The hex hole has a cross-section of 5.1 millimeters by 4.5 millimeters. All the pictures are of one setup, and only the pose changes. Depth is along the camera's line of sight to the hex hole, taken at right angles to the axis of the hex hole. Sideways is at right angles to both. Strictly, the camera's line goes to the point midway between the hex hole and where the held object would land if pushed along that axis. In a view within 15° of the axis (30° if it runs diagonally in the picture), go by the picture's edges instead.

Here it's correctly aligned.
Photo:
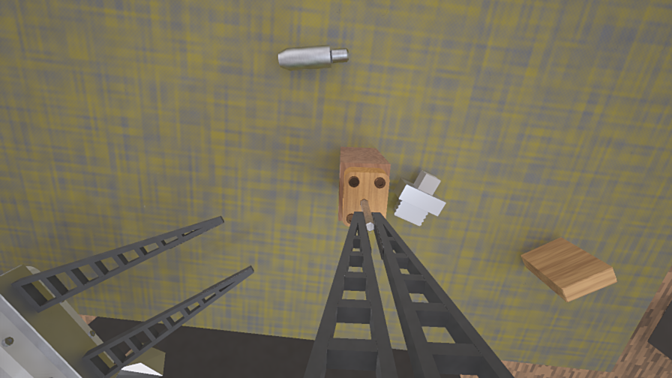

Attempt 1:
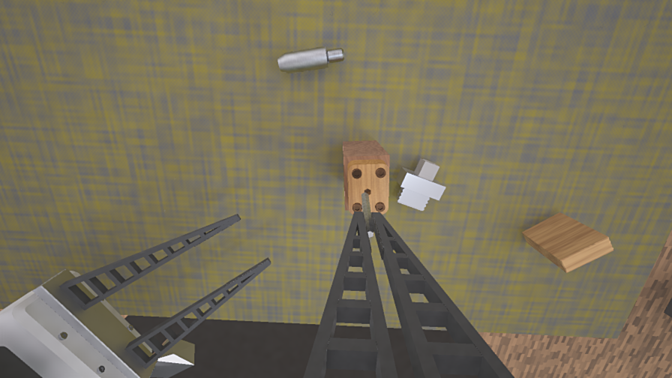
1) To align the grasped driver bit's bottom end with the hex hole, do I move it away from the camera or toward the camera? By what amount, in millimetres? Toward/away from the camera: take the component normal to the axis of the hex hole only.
4.5 mm away
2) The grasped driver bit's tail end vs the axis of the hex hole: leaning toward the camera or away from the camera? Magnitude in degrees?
13.4 deg away
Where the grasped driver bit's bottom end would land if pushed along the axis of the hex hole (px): (362,186)

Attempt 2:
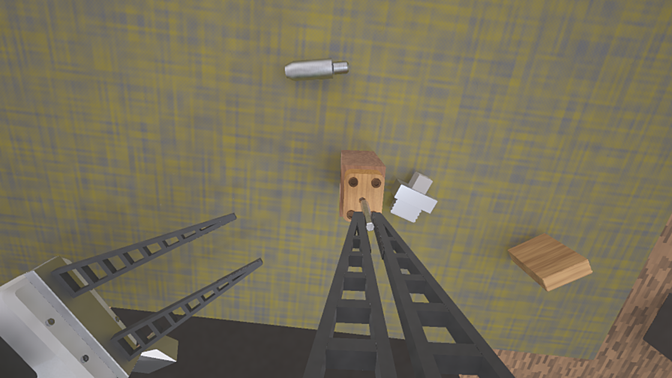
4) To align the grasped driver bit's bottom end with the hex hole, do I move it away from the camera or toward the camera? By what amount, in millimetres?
5.8 mm away
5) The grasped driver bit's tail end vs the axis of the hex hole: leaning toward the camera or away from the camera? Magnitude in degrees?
0.0 deg
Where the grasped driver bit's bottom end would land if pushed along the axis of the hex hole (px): (361,192)

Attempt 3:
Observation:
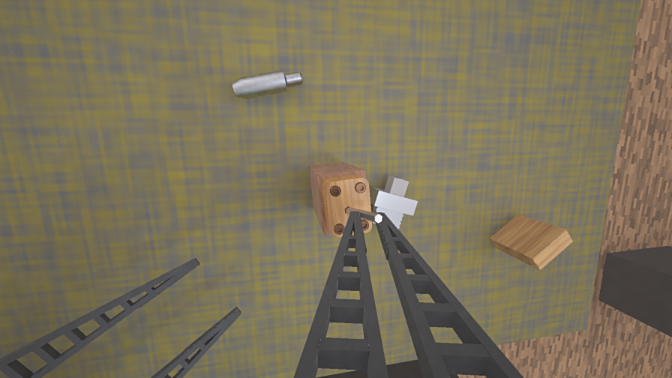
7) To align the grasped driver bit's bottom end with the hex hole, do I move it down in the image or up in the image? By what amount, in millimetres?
0.0 mm
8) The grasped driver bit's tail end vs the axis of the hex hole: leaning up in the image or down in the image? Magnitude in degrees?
7.3 deg up
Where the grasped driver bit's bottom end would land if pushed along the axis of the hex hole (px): (348,210)

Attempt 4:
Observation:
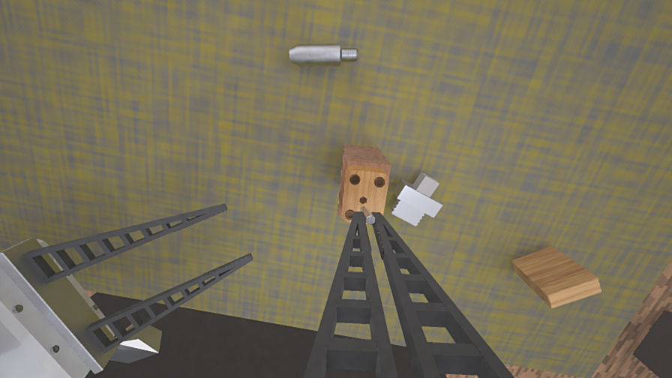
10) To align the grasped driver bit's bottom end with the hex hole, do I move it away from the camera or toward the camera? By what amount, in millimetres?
3.1 mm toward
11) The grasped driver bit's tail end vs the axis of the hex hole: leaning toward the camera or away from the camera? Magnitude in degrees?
13.3 deg toward
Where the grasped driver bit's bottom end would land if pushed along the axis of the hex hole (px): (362,205)

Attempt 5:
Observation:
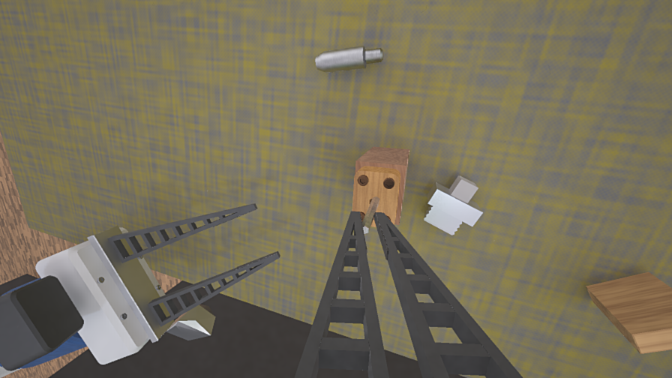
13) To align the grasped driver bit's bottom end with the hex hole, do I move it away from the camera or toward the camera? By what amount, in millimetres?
2.6 mm away
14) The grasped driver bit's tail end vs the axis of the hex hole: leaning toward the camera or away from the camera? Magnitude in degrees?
7.7 deg away
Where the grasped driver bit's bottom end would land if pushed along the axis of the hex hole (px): (376,199)

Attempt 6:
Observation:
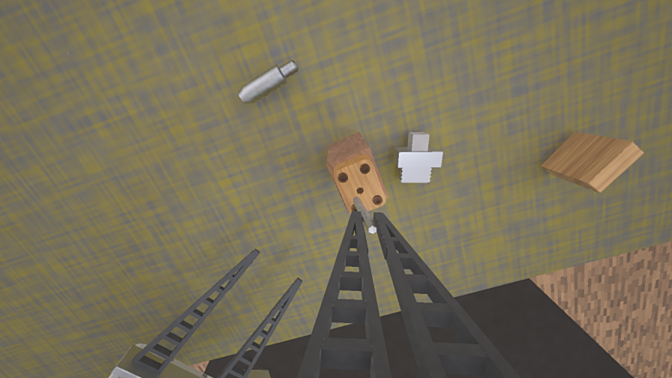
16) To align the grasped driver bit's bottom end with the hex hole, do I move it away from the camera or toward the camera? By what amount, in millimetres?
1.7 mm away
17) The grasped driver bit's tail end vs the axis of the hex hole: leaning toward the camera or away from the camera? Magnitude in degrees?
5.1 deg away
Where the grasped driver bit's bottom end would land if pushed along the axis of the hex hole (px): (354,189)

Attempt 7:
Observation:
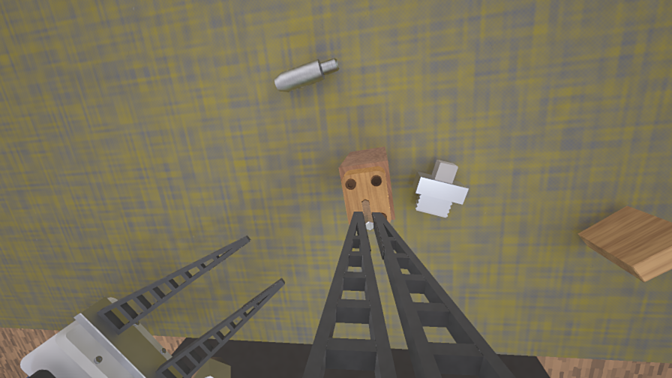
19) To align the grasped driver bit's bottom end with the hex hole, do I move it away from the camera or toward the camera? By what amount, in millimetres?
0.0 mm
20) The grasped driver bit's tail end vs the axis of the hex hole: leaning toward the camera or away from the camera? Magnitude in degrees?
1.5 deg toward
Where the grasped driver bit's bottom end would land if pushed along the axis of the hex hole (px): (365,203)
